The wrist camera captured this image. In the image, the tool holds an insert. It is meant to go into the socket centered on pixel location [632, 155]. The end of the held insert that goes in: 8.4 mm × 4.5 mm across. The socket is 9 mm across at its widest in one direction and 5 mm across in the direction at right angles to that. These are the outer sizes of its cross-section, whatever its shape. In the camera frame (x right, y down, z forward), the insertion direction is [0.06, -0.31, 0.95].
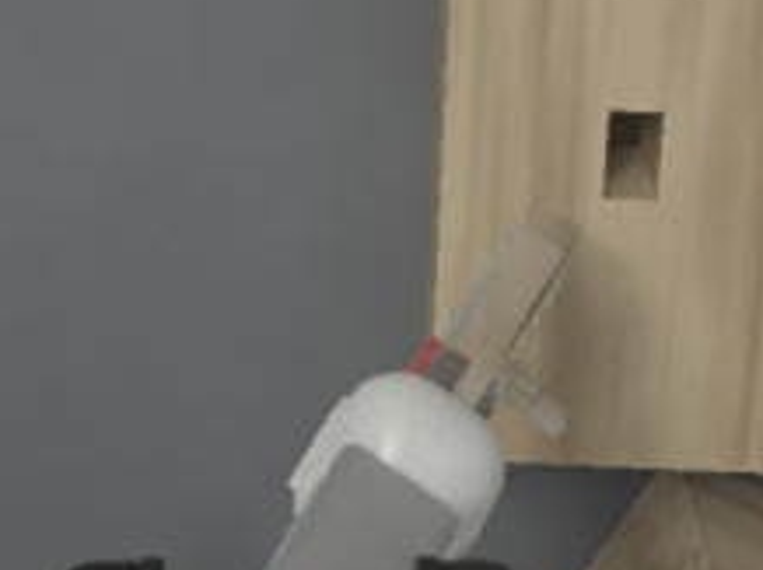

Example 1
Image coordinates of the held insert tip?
(538, 247)
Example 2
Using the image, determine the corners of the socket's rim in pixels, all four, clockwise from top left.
(608, 110), (664, 112), (656, 200), (602, 198)
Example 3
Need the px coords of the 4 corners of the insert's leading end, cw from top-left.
(539, 199), (581, 227), (537, 293), (495, 266)
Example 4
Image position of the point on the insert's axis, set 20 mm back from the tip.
(473, 356)
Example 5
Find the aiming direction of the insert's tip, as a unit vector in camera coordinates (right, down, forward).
[0.40, -0.27, 0.88]
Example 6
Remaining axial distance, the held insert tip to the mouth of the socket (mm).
12.4 mm
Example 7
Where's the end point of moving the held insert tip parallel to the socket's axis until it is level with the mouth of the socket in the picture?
(525, 183)
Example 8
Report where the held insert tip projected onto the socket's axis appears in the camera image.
(652, 218)
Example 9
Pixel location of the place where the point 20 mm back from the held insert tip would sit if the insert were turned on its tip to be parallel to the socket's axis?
(562, 370)
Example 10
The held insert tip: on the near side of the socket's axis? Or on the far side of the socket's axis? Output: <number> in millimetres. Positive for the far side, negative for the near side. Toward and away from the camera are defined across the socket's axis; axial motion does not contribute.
0.3
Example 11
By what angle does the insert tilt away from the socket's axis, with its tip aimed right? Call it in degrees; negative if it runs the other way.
19
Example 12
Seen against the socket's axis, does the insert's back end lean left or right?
Left
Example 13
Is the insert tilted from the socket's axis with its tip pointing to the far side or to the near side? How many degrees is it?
6° to the far side
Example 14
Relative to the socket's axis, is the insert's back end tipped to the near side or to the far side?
Near side
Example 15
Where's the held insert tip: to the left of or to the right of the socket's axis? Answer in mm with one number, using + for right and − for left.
-10.2
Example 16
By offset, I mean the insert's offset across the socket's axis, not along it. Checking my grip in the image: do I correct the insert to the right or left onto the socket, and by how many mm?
Right, 10.2 mm
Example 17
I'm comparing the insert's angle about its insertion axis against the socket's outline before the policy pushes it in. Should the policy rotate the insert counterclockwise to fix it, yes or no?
Yes.
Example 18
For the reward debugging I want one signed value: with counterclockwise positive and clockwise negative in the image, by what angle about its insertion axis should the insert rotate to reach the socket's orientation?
26°
